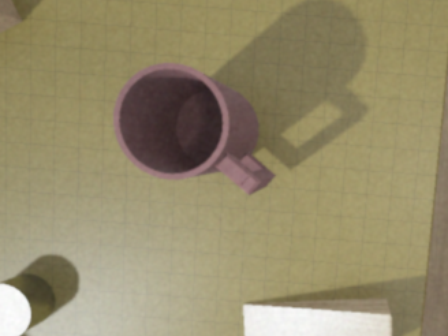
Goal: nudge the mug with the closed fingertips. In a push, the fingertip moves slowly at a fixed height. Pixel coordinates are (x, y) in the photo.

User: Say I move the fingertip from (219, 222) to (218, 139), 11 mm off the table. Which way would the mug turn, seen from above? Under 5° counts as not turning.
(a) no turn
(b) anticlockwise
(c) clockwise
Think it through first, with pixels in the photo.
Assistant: In the photo, it goes mostly up.
The center of mass is at (206, 132). Projected to the push's height, it's at (219, 133).
The push's line passes through the center of mass.
Pushing up, through the center of mass, slides it with almost no turn.
Answer: a
